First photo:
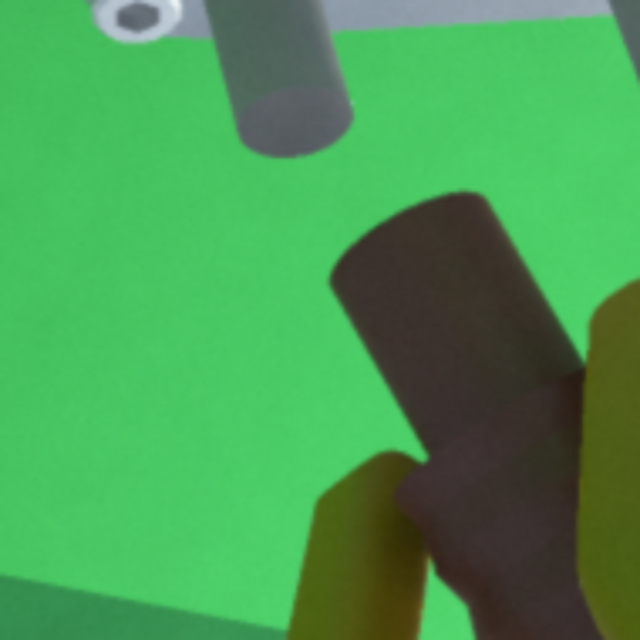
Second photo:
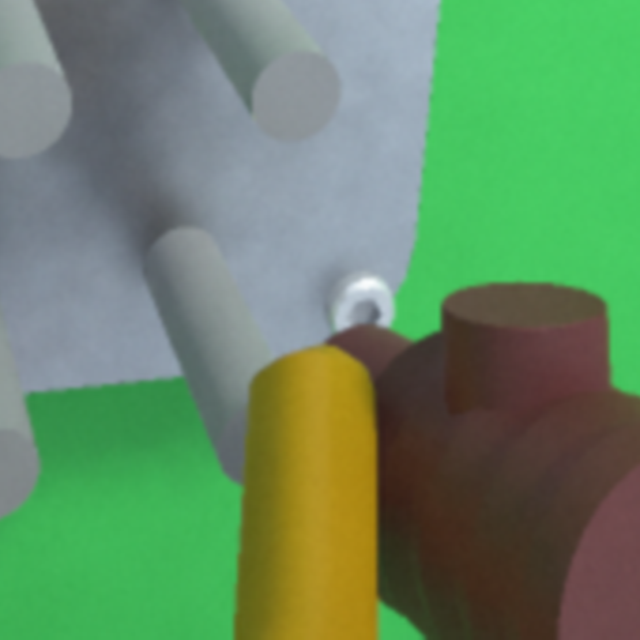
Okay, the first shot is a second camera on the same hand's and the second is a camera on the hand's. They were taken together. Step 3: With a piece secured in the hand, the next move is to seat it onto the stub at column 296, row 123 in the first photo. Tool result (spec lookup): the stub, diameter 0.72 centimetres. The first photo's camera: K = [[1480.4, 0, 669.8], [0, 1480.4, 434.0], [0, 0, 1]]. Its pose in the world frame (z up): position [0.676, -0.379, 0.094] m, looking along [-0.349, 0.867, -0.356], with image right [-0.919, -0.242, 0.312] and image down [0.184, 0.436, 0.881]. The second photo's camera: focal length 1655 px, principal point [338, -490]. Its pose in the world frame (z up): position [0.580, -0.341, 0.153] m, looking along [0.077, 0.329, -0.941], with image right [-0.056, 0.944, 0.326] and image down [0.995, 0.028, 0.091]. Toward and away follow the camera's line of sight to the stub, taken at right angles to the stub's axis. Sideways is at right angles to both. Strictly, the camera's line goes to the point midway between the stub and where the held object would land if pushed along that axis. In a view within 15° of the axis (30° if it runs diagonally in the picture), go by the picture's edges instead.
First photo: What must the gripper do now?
Tilt the piece's tail end 14° to the left and 11° nearer to the camera, pivoting on its leading end. Move the piece 4.7 mm to the left and 6.4 mm nearer to the camera. Then slide it straight on.
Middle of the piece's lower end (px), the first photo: [407, 240]
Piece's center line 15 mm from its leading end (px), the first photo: [523, 437]
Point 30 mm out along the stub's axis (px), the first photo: [417, 565]
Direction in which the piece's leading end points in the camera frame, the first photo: [-0.51, -0.85, 0.13]
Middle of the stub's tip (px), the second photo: [262, 442]
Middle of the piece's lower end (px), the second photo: [357, 407]
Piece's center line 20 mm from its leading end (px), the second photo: [503, 499]
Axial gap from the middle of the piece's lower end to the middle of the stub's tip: 6.2 mm
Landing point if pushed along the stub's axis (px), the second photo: [331, 359]
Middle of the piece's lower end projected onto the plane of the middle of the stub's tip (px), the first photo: [384, 162]
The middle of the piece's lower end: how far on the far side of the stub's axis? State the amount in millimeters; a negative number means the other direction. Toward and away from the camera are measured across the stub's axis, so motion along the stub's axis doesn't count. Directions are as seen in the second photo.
-2.8
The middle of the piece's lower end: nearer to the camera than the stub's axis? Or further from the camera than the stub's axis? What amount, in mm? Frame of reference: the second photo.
2.8 mm nearer
